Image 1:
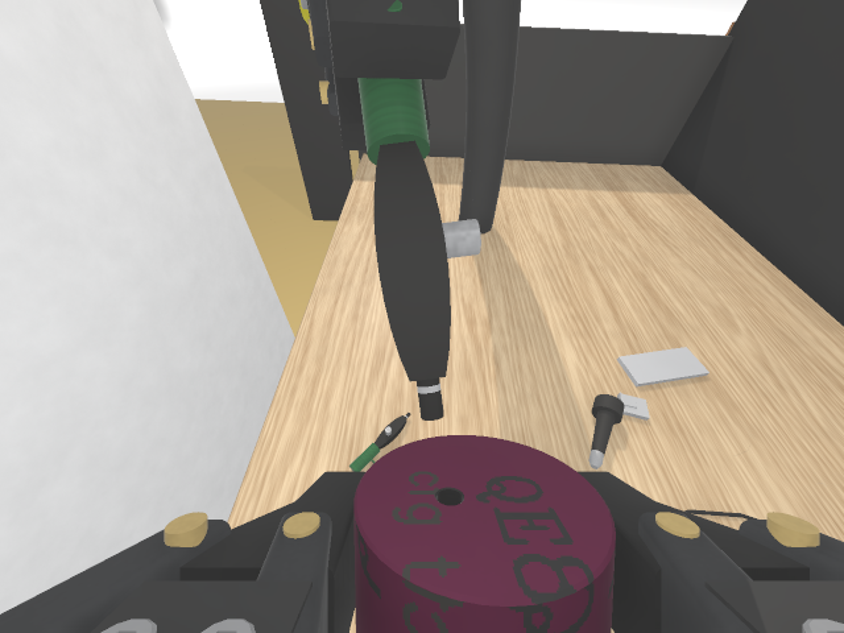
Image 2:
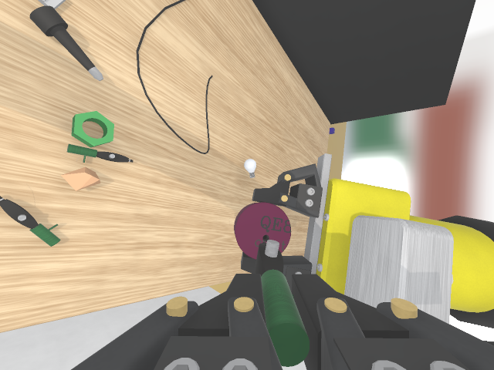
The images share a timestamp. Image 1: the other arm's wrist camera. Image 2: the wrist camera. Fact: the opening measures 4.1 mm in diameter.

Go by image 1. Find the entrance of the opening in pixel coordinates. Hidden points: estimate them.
(449, 496)
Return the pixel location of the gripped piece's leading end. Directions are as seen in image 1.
(432, 417)
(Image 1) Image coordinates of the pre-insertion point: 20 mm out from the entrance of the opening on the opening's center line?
(450, 369)
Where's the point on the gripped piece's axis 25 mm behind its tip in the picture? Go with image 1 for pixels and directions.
(413, 265)
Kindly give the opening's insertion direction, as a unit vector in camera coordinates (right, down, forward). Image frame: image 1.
[0.00, 1.00, 0.07]
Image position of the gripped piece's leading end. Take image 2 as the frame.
(264, 245)
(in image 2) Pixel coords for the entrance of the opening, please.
(265, 238)
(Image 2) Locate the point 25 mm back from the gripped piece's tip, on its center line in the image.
(268, 262)
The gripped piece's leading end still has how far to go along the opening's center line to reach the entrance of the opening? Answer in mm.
11 mm
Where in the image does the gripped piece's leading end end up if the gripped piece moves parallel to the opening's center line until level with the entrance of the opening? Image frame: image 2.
(260, 241)
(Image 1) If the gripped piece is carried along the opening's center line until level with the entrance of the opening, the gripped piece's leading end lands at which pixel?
(432, 484)
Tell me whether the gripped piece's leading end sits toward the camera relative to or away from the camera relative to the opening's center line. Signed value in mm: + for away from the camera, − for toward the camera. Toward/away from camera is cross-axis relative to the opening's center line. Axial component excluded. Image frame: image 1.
3
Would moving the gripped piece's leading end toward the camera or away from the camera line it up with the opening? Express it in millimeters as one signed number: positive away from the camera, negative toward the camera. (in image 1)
-3
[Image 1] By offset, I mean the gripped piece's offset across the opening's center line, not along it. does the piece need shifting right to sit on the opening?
yes
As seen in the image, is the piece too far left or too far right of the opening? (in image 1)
Too far left
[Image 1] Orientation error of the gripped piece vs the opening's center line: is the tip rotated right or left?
Right
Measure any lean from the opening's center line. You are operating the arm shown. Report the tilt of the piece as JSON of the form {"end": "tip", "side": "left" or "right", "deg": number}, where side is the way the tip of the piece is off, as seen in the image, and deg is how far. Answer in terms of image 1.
{"end": "tip", "side": "right", "deg": 8}
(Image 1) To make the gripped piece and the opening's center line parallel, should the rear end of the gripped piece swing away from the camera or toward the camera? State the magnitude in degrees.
Toward, 6°
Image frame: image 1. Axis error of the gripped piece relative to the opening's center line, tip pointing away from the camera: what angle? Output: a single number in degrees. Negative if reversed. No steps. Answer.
-6
